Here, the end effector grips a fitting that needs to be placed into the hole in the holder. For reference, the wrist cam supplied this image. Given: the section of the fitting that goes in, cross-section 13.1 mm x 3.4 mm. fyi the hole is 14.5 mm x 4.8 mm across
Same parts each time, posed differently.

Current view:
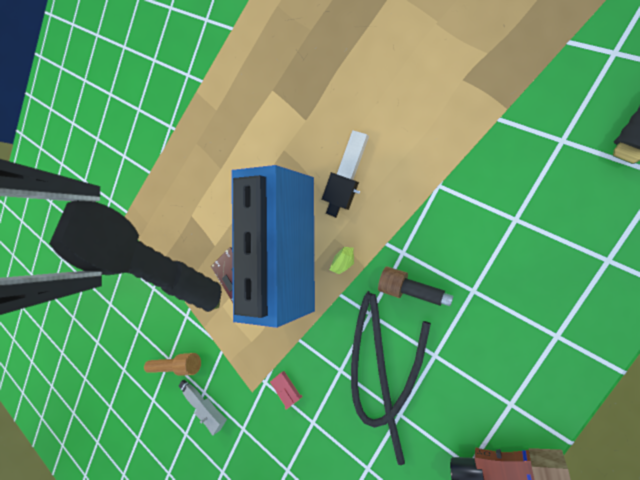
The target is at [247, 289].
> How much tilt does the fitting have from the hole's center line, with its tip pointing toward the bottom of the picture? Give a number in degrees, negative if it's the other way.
+26
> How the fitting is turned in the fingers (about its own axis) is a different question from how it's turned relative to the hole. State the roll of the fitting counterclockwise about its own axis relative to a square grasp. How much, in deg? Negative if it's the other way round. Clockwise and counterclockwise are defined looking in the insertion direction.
+10
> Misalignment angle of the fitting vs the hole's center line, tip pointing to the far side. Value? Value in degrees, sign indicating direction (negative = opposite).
+8
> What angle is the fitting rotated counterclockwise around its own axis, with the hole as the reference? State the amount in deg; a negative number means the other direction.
+10
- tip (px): [218, 300]
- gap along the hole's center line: 27.9 mm

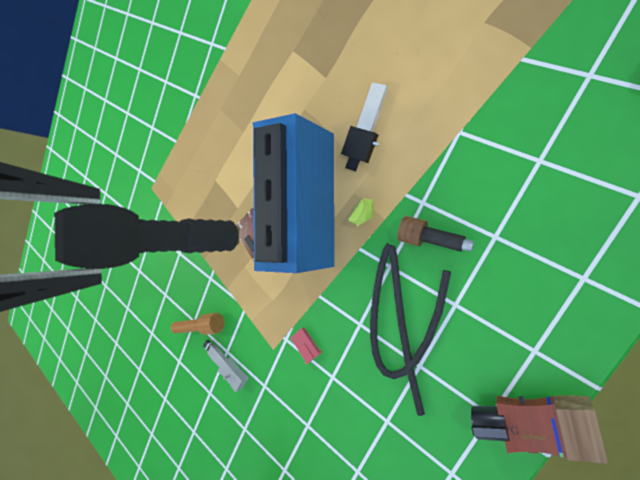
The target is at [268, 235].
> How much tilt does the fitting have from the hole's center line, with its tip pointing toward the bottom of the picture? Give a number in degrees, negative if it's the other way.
0
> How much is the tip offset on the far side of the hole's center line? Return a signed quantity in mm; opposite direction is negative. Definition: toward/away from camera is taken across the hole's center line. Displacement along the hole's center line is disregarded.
0.0
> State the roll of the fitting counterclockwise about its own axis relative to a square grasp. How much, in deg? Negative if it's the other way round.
0
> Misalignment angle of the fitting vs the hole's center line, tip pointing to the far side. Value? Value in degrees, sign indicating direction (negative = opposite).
0
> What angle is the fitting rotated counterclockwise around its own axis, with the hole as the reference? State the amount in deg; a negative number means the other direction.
0
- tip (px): [237, 235]
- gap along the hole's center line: 29.8 mm

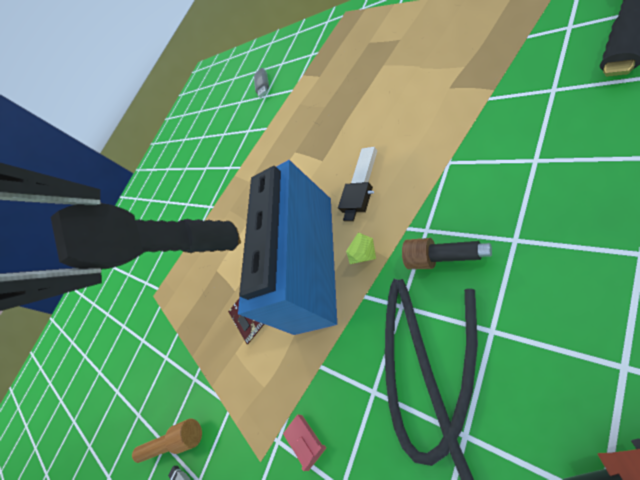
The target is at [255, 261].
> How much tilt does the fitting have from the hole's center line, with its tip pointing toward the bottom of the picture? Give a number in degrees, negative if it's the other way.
-21
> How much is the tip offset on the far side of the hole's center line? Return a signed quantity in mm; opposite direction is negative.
+11.7
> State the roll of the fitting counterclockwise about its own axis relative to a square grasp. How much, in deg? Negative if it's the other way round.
+20
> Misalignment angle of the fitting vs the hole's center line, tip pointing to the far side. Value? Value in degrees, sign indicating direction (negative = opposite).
+17
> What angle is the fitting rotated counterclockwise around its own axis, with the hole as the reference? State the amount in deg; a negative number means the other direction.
+2
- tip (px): [237, 235]
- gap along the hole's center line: 12.6 mm

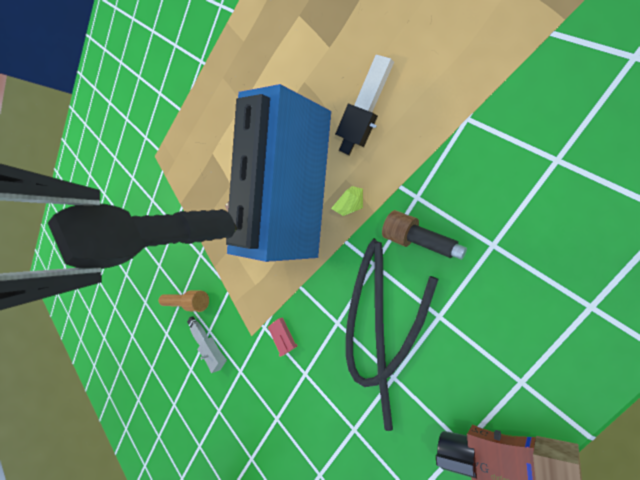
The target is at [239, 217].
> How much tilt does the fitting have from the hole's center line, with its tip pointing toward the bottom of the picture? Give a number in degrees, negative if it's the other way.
-5
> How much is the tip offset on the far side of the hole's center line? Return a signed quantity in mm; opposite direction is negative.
-0.5
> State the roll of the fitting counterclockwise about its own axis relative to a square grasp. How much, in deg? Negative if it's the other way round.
+30
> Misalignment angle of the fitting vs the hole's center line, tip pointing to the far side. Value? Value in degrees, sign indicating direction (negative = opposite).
+8
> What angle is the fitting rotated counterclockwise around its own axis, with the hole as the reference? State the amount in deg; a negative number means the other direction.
+36
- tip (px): [232, 222]
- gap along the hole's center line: 5.9 mm

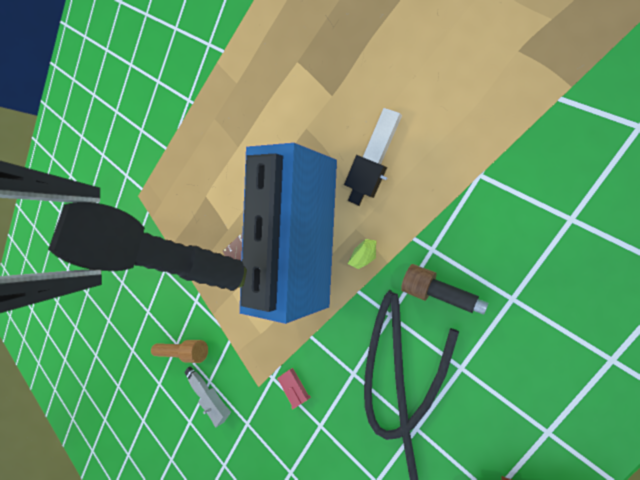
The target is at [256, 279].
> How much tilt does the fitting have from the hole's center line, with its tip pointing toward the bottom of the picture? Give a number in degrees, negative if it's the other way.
+18
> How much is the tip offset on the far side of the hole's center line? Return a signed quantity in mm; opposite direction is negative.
+2.0
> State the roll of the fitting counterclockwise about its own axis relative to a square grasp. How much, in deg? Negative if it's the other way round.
+1
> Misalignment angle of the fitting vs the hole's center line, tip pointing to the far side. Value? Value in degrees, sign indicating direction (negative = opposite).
-3
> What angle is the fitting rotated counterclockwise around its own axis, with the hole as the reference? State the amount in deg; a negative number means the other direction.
+4
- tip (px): [244, 277]
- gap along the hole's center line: 7.8 mm

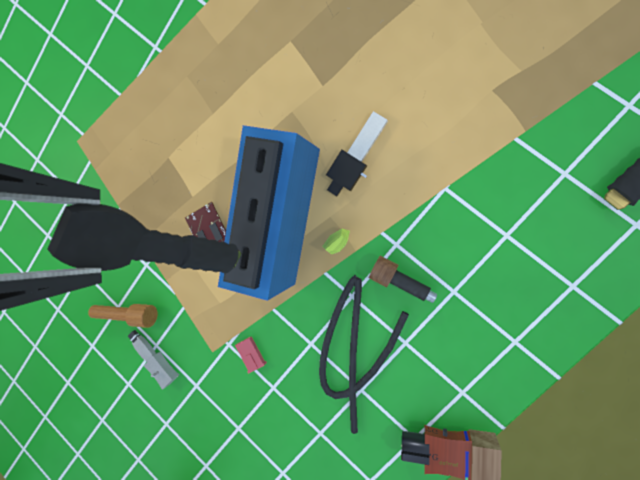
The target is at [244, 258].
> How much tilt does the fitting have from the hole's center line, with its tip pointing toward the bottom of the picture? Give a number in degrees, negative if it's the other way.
+16
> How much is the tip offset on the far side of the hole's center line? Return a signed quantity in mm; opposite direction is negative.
-0.2
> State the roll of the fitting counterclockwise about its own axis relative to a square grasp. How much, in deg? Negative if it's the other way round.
-26
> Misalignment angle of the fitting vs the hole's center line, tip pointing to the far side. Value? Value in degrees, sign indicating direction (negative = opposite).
-11
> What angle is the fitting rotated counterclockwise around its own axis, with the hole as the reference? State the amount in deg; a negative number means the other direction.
-15
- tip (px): [236, 259]
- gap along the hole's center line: 10.2 mm

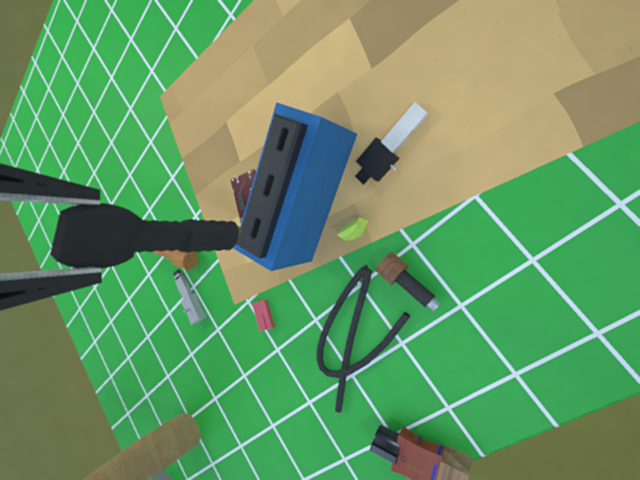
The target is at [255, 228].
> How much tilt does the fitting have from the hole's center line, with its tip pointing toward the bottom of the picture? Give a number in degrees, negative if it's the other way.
+3
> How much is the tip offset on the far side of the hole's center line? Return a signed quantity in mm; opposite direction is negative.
-7.7
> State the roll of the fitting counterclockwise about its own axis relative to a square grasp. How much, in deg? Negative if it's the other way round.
-27
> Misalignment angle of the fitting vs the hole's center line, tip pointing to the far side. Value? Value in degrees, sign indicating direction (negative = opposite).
0
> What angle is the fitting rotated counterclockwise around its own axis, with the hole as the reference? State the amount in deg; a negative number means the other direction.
-3
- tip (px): [237, 235]
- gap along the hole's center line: 25.9 mm

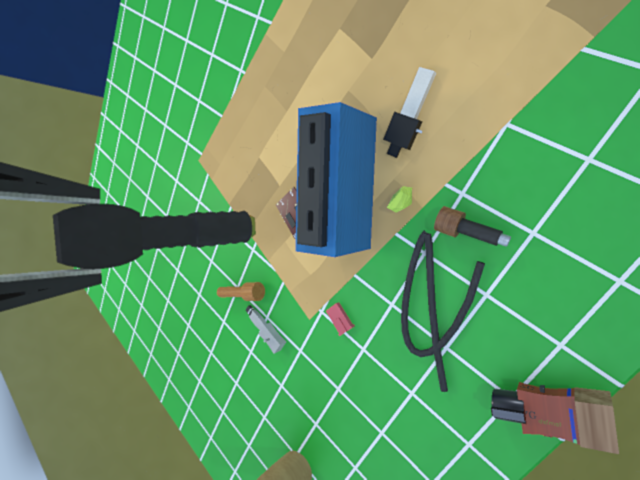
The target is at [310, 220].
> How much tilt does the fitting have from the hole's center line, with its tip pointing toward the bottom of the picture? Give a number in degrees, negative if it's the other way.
+1
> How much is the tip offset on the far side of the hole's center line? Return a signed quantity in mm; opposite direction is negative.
-3.2
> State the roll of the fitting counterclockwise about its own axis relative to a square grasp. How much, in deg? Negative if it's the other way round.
-1
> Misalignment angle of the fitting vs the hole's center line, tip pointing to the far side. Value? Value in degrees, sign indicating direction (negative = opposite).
-4
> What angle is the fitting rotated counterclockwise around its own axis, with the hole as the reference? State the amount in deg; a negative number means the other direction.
+5
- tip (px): [254, 226]
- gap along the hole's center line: 58.8 mm
